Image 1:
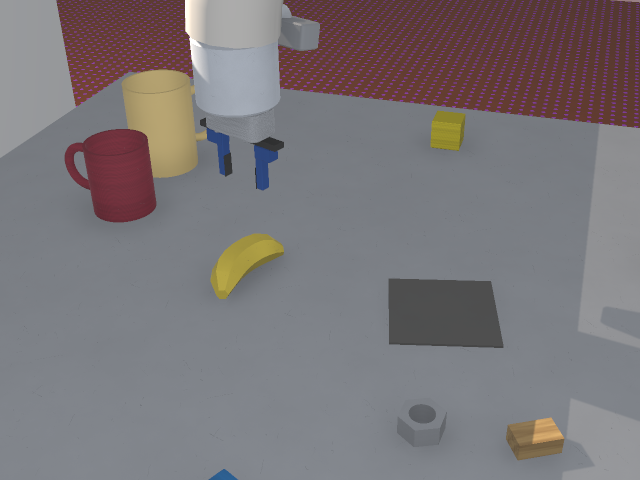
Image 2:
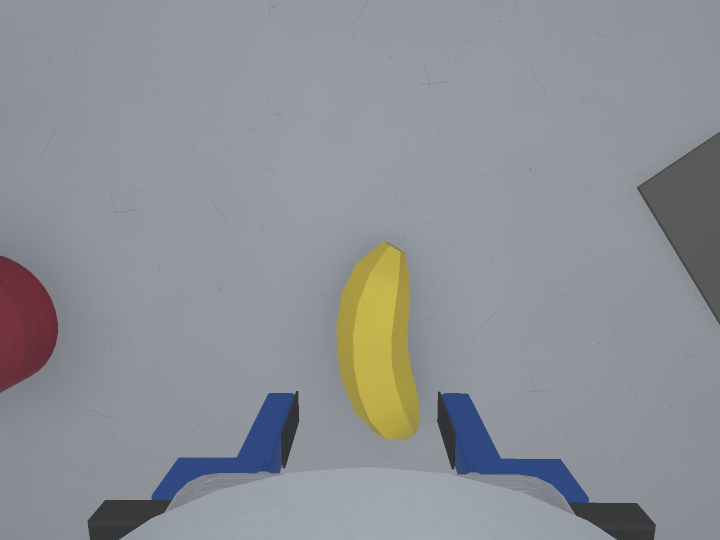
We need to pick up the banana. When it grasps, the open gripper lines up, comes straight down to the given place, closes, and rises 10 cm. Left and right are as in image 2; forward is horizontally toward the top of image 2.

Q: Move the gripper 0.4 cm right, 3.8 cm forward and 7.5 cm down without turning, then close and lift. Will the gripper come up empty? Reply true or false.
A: true

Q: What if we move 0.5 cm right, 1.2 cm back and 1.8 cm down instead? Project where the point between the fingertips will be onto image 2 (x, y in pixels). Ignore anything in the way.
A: (383, 413)

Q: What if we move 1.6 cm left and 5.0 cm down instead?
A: (326, 344)

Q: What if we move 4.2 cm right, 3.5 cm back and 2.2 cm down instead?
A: (489, 471)

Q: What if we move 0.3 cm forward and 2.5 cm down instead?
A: (367, 362)

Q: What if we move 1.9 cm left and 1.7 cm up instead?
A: (288, 439)

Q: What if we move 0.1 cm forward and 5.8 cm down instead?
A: (367, 335)

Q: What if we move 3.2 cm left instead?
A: (254, 405)
